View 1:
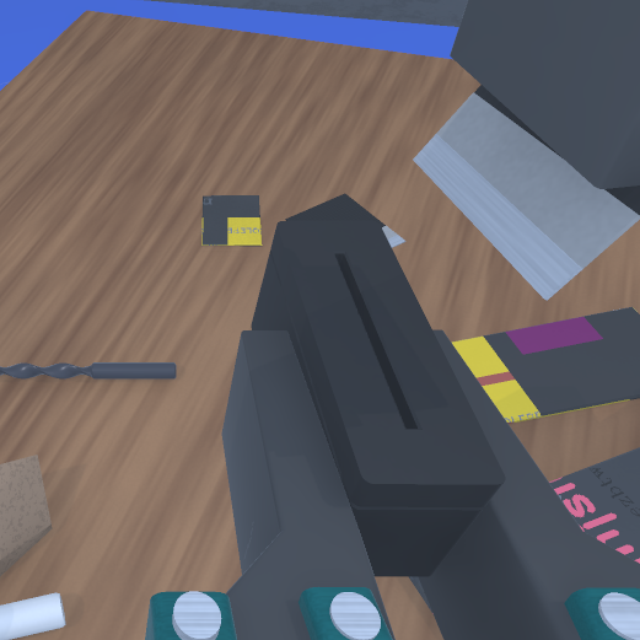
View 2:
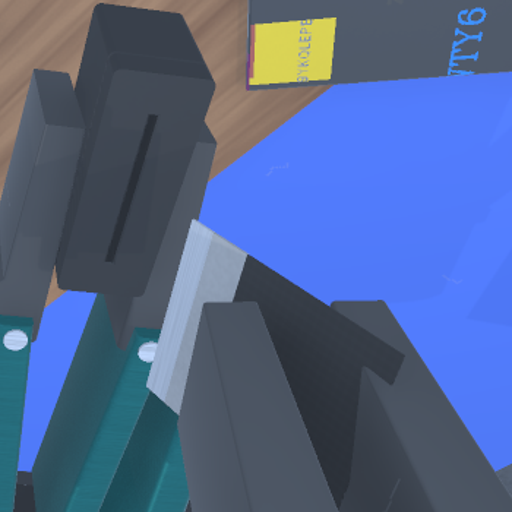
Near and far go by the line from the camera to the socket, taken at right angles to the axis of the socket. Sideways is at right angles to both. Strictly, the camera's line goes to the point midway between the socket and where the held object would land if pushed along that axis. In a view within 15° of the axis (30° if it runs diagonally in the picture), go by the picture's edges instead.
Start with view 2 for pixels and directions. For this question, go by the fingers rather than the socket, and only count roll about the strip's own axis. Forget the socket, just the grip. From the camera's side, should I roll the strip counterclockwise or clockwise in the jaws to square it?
counterclockwise

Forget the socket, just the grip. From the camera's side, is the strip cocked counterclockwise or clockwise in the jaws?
clockwise

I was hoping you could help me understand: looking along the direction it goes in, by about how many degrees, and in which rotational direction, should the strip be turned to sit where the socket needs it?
2.6° counterclockwise

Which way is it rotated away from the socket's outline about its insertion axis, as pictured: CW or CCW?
CW

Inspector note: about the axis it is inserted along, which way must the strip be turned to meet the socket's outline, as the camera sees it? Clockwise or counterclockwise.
counterclockwise

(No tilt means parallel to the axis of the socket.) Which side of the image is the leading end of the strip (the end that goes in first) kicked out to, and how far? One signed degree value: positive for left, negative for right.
30.7°

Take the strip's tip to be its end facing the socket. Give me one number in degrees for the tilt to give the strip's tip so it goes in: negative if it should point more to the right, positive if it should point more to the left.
-30.7°

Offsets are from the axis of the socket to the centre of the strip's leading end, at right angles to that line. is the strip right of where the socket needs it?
yes

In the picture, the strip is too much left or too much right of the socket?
Too much right

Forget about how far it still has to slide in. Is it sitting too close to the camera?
No
